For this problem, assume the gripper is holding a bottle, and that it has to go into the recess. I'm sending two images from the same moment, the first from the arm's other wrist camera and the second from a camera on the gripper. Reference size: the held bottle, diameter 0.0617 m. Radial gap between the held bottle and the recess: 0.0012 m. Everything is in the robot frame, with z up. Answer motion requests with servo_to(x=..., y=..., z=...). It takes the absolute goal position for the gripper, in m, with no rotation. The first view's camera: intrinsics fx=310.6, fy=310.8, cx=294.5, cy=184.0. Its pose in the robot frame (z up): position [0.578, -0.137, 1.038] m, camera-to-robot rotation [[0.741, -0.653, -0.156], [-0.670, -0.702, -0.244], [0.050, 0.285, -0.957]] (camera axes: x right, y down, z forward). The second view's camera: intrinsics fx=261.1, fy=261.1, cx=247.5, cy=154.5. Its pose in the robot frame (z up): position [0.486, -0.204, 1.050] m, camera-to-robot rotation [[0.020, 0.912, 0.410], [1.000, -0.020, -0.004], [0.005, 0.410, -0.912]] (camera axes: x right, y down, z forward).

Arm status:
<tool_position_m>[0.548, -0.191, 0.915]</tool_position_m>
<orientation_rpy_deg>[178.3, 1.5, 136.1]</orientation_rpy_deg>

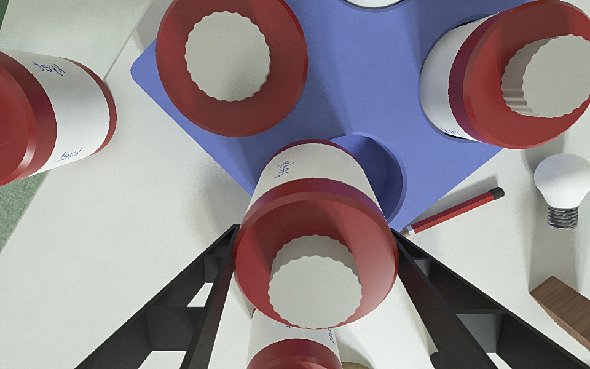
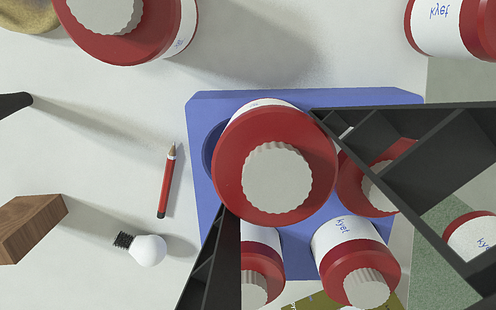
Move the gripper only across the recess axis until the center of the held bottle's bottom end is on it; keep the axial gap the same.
servo_to(x=0.565, y=-0.208, z=0.915)
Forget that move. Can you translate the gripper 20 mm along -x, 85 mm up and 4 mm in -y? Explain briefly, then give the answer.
Now at [0.548, -0.191, 0.915]
Move by [-0.020, -0.004, 0.085]
x: 0.548 - 0.020 = 0.528
y: -0.191 - 0.004 = -0.195
z: 0.915 + 0.085 = 1.000
Answer: servo_to(x=0.528, y=-0.195, z=1.000)
